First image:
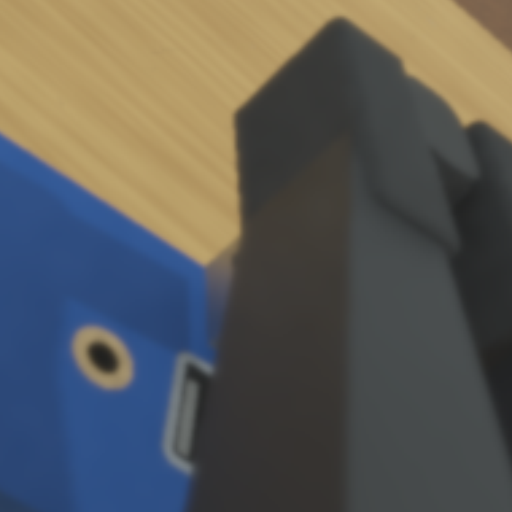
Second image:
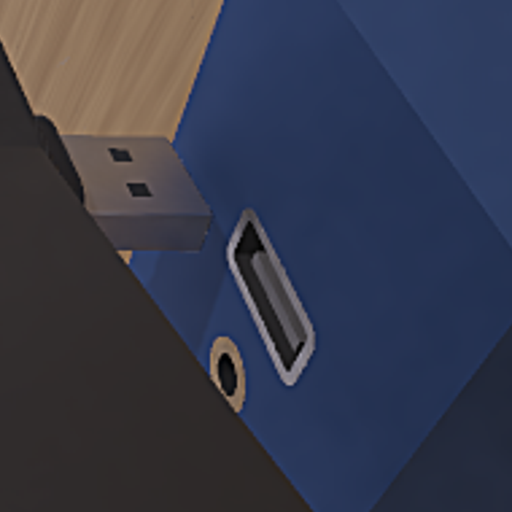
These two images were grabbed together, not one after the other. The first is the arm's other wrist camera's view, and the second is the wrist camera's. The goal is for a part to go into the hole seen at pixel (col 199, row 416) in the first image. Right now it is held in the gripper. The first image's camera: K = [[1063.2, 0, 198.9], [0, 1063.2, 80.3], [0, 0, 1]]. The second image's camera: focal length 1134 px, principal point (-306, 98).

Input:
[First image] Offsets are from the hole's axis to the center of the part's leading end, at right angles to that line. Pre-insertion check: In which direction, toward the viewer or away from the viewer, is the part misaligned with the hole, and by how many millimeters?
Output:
Away from the viewer, 11 mm

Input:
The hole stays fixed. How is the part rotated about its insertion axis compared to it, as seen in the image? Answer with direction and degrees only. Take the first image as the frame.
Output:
counterclockwise 8.0 degrees

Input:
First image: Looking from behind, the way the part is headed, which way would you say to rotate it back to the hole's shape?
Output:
Clockwise.

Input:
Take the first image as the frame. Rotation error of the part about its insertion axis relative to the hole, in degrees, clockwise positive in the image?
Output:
-8.0

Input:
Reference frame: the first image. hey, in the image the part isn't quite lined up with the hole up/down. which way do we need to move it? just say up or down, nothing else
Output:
down

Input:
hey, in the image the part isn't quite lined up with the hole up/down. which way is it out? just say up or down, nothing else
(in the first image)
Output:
up

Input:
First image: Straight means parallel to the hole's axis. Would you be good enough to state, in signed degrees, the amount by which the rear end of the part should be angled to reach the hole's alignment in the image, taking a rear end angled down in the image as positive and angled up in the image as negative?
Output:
-2.5°

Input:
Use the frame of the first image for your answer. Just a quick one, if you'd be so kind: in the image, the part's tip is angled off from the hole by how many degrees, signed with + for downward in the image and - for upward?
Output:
-2.5°

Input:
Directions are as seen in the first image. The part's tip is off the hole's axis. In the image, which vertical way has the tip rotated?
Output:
Up
